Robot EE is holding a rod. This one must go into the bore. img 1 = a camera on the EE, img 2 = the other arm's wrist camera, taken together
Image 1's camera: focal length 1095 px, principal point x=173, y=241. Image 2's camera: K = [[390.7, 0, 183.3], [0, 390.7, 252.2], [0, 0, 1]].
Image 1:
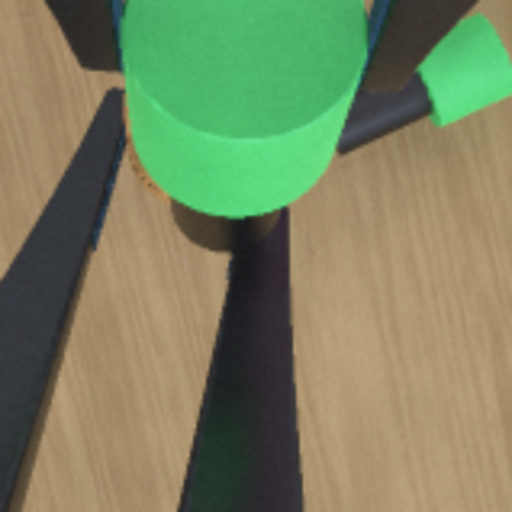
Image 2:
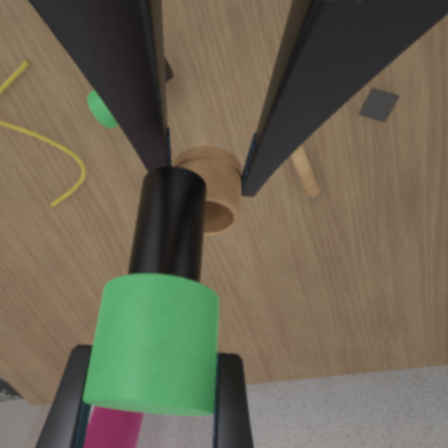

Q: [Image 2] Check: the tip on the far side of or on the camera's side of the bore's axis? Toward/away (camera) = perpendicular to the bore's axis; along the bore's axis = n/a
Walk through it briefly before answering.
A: Image 2: tip at x=174, y=187, bore at x=203, y=217
Image 1: tip at x=225, y=199, bore at x=192, y=105
Let g be the gap along the axis, d the offset away from image 2's camera, and s the offset to the right in image 2
s ≈ -11.0 mm
In image 2 it looks -9.5 mm out along the axis: 0.85 g + 0.52 d + 0.02 s = -9.5
In image 1 it looks -18.0 mm out along the axis: 0.41 g + 0.89 d + 0.2 s = -18.0
Solving: g = -0.1 mm, d = -17.7 mm
Final answer: camera's side
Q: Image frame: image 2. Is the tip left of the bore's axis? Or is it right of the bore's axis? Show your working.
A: Tip at x=174, y=187, bore at x=203, y=217
Gap along the axis ≈ 0.2 mm
Pushed straight in, it lands at x=174, y=186
Its miss has a component of 31.2 px left
Scale that way ≈ 2.83 px/mm
Offset = 31.2 / 2.83 = 11.0 mm
Final answer: left
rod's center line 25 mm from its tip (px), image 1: x=230, y=151
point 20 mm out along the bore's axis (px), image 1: x=193, y=60
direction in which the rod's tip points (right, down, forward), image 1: [0.01, 0.30, 0.95]
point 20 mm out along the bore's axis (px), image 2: x=199, y=266
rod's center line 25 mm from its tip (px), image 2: x=166, y=254
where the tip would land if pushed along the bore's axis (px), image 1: x=225, y=200
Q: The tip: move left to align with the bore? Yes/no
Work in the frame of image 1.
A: yes
